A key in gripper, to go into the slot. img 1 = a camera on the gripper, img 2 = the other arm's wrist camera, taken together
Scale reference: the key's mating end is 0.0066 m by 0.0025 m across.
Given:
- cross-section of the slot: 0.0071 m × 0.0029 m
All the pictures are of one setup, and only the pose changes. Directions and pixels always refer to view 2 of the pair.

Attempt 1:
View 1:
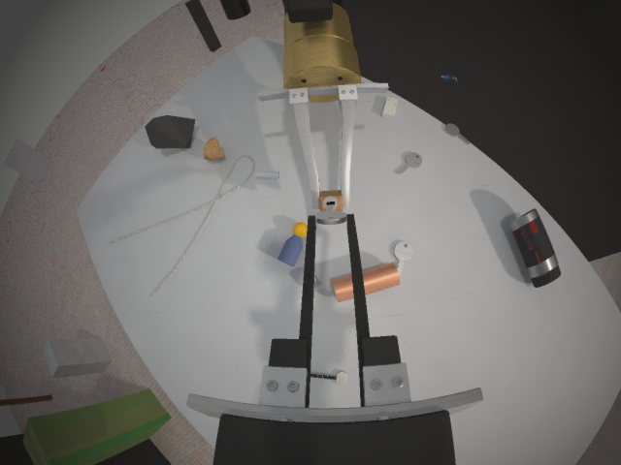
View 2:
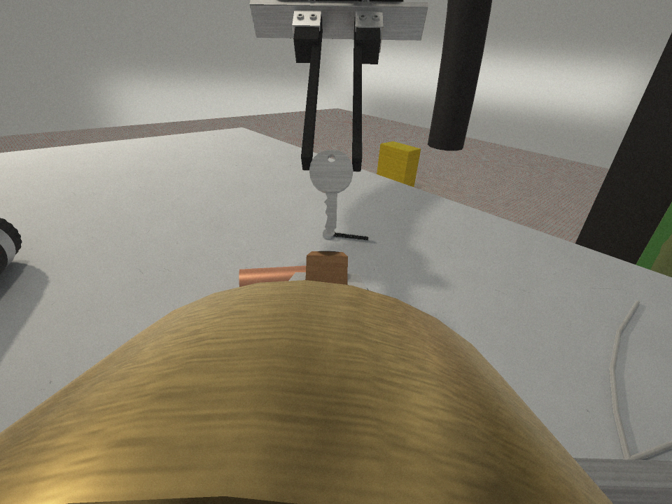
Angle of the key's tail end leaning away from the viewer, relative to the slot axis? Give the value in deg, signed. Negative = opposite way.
0.0
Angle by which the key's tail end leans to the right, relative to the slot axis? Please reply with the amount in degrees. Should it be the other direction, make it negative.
0.0
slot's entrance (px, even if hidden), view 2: (328, 252)
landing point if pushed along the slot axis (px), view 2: (328, 252)
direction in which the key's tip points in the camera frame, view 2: [-0.03, 0.99, -0.11]

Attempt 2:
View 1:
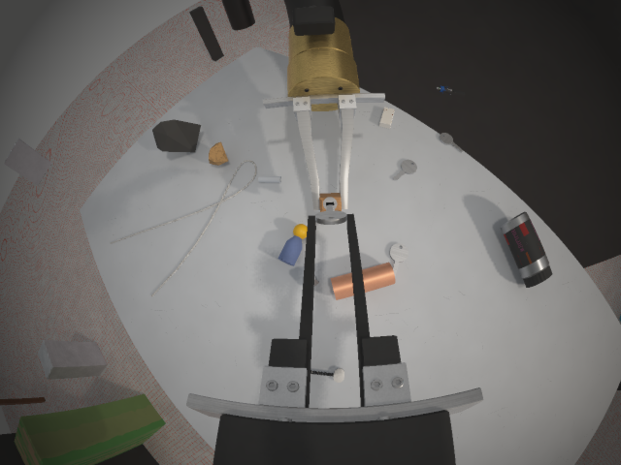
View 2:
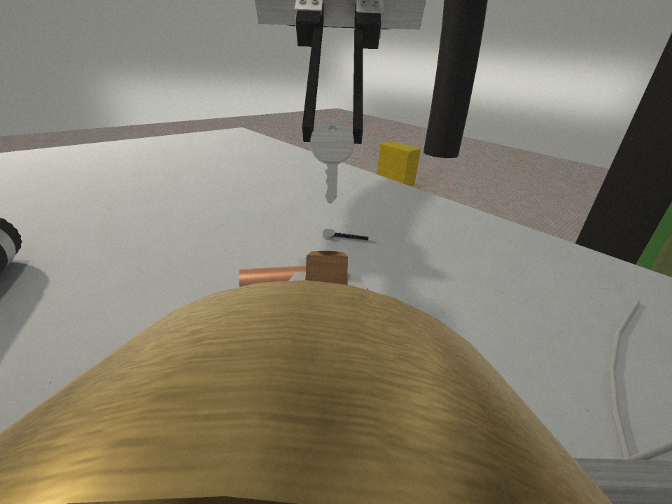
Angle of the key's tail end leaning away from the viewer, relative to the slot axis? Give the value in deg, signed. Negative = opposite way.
2.7
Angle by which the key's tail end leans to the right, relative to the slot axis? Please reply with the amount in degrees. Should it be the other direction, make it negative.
0.6
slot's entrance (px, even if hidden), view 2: (328, 252)
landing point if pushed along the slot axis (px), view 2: (328, 251)
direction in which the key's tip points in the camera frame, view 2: [-0.04, 0.99, -0.16]

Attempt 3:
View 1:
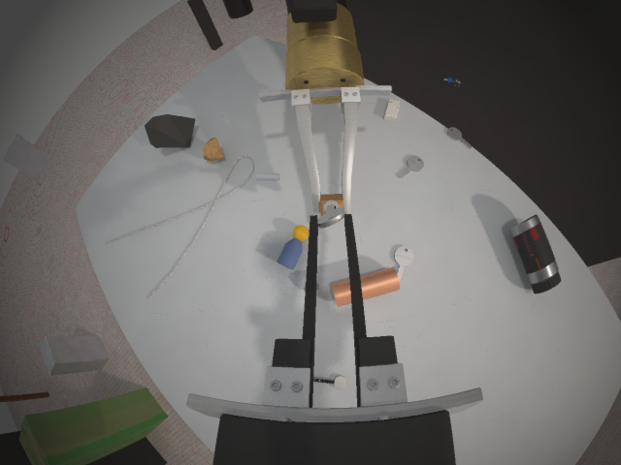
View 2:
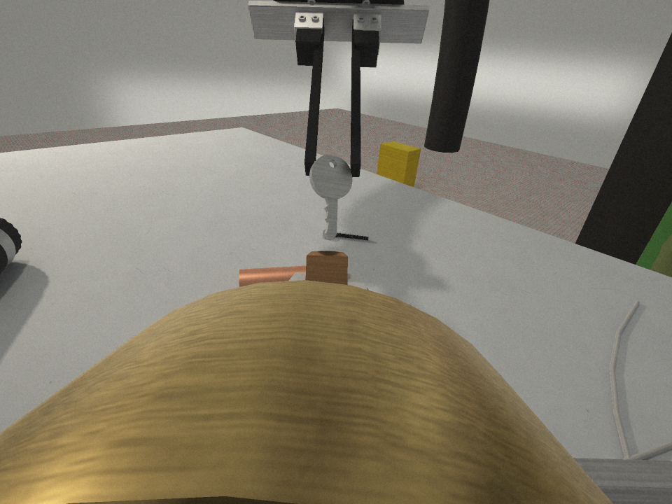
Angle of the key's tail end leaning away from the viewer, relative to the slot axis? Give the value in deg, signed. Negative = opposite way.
0.0
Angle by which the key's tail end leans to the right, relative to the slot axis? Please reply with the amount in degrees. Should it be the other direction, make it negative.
0.0
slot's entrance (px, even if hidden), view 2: (328, 252)
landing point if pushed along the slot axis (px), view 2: (329, 251)
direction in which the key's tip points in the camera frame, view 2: [-0.03, 0.99, -0.11]

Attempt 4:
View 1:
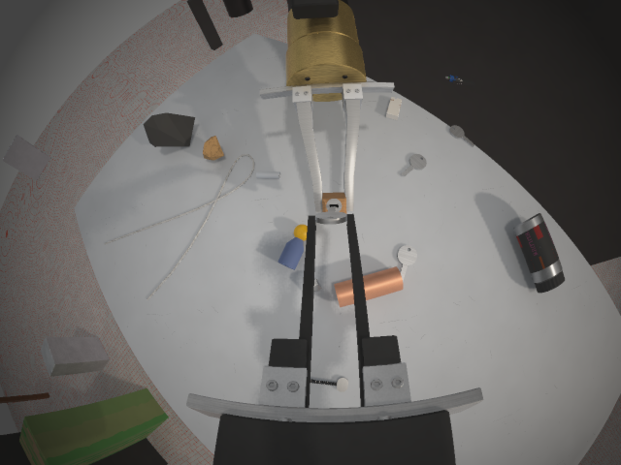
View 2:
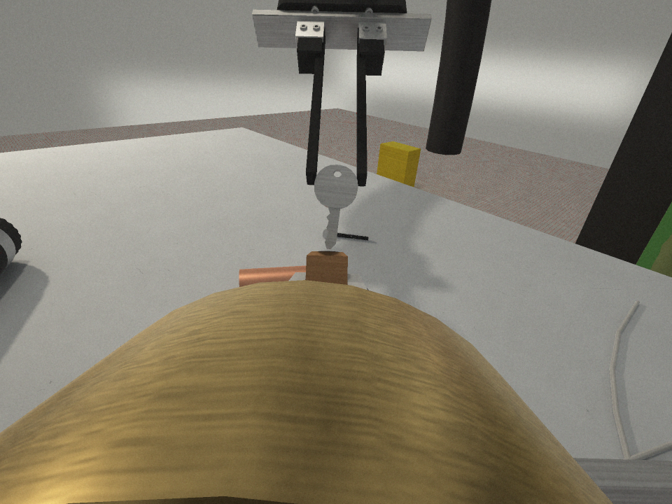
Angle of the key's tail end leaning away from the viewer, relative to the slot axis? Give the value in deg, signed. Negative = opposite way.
-2.8
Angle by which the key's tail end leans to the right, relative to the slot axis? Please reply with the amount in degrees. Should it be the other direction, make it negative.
5.1
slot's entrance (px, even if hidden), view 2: (328, 252)
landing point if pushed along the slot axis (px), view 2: (328, 252)
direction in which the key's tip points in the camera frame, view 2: [-0.12, 0.99, -0.06]

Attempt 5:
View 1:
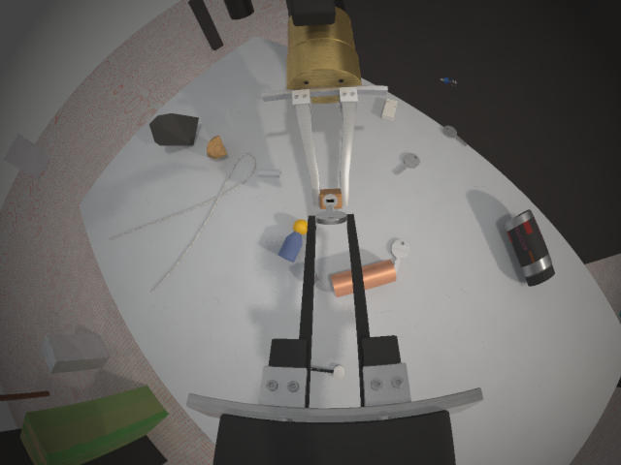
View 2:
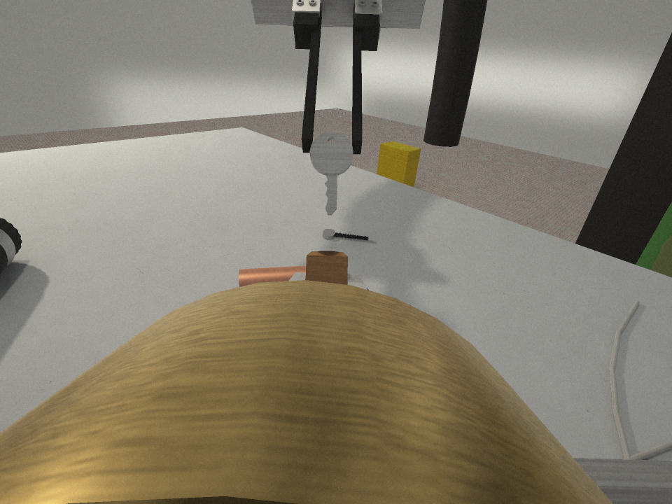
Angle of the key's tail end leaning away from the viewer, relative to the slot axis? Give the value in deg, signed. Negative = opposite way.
0.0
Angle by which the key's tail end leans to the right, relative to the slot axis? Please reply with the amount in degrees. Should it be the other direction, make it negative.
0.0
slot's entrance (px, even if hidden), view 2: (328, 252)
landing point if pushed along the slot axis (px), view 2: (328, 252)
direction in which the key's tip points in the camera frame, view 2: [-0.03, 0.99, -0.11]

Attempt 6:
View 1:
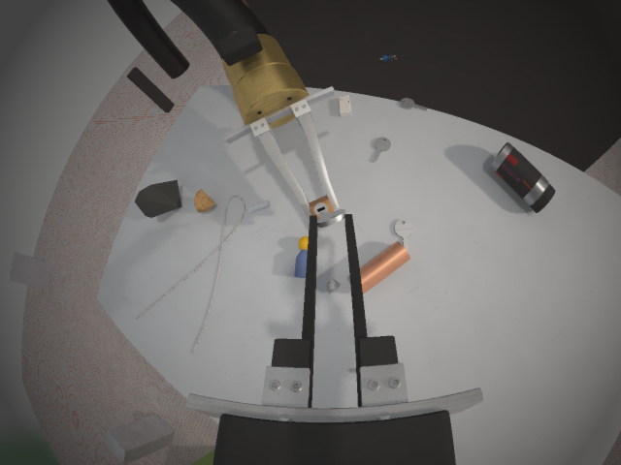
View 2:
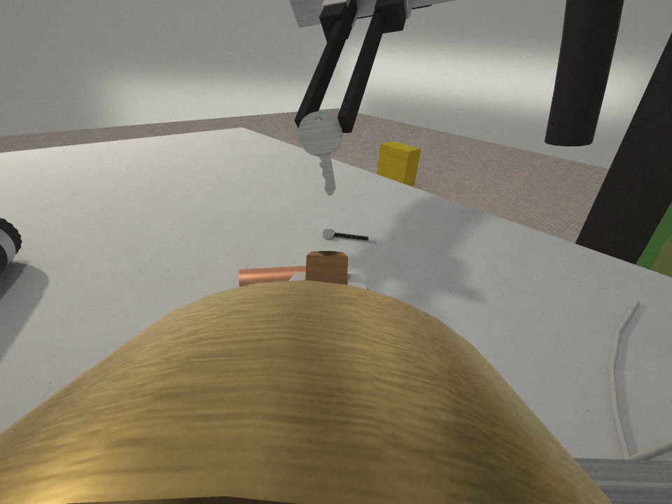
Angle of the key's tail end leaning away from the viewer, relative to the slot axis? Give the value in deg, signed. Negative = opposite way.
-2.2
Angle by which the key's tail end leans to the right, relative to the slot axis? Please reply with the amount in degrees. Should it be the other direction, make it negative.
-10.6
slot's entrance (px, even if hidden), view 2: (328, 252)
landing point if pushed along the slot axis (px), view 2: (328, 251)
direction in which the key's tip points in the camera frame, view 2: [0.16, 0.99, -0.07]
